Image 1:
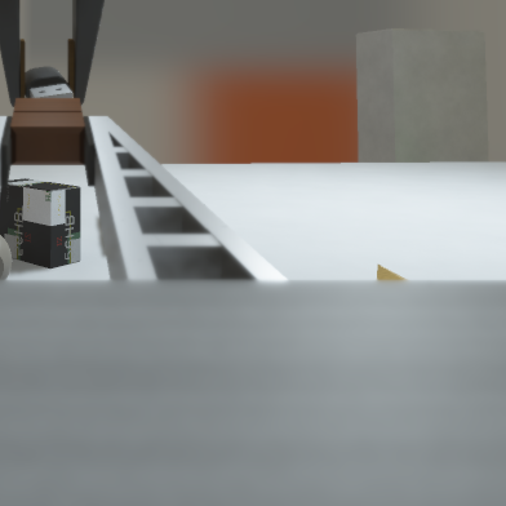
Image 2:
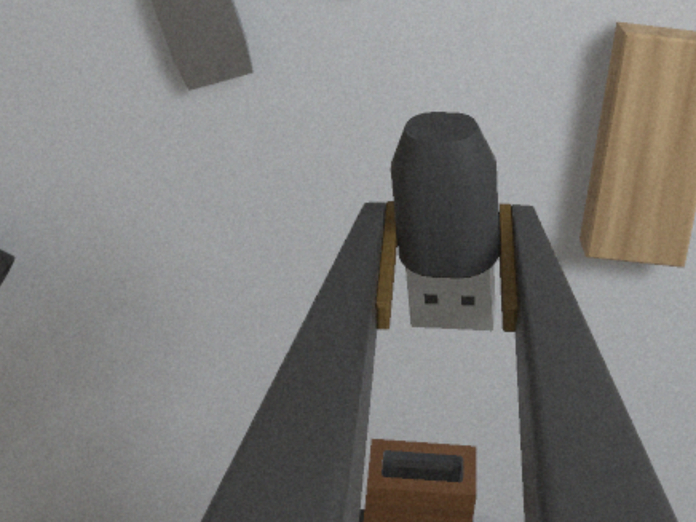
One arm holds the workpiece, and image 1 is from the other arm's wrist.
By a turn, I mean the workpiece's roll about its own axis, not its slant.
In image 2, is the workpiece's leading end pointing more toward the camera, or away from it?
away

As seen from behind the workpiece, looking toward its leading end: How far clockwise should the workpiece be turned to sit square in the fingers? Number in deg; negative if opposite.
-7

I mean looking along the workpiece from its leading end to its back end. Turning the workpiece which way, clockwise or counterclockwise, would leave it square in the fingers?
clockwise

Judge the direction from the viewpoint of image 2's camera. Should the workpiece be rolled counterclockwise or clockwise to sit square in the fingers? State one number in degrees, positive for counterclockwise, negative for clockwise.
+7

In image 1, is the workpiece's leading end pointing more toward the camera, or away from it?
toward
